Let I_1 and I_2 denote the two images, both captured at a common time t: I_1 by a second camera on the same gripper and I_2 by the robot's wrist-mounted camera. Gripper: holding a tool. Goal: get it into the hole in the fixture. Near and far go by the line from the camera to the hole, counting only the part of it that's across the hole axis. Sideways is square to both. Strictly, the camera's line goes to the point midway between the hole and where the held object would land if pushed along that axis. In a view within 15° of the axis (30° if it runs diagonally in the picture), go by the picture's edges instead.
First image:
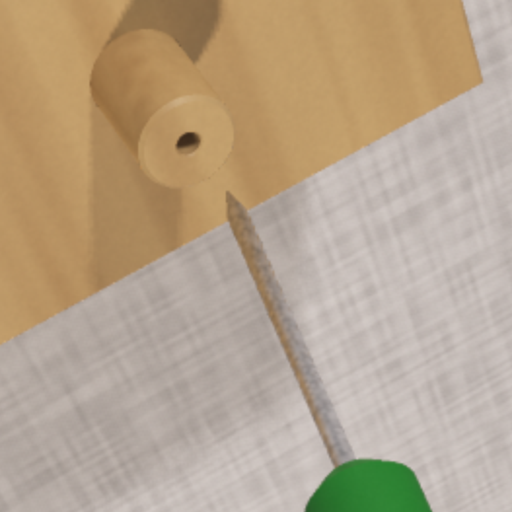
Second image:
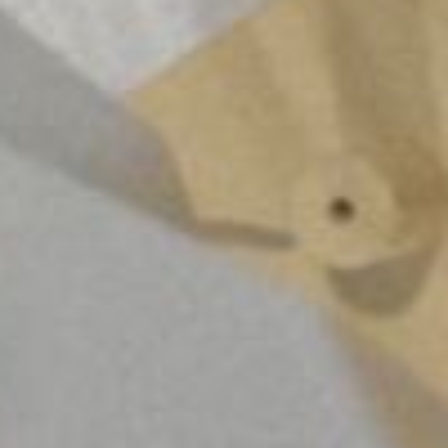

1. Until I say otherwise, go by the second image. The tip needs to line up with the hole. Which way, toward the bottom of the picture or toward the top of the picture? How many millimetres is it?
2 mm up
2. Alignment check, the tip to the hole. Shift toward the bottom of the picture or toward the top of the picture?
up
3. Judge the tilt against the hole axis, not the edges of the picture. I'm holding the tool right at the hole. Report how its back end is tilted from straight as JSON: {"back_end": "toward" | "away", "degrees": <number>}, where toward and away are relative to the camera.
{"back_end": "toward", "degrees": 7}
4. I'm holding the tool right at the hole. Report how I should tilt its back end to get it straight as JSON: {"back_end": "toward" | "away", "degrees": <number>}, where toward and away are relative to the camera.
{"back_end": "away", "degrees": 7}
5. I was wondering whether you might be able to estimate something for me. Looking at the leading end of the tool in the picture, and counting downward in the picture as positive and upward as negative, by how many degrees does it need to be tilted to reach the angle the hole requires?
-8°
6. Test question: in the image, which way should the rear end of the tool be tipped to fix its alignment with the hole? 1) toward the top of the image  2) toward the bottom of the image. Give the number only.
2
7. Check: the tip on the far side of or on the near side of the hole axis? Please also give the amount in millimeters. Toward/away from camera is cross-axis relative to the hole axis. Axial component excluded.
1 mm to the near side
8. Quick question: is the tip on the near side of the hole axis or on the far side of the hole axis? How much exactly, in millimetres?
1 mm to the near side
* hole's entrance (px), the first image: (189, 144)
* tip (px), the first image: (227, 192)
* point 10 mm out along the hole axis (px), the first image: (235, 206)
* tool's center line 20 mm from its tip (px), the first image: (302, 365)
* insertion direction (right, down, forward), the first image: [-0.46, -0.66, 0.59]
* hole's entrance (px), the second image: (340, 210)
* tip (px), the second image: (295, 243)
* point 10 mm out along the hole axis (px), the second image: (283, 224)
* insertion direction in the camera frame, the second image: [0.58, -0.05, 0.81]
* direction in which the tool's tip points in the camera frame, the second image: [0.52, 0.13, 0.84]
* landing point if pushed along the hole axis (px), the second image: (351, 229)
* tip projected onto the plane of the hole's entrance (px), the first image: (181, 130)
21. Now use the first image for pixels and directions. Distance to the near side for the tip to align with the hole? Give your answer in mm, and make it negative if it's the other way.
-2
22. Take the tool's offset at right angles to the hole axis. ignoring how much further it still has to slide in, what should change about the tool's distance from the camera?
make it farther
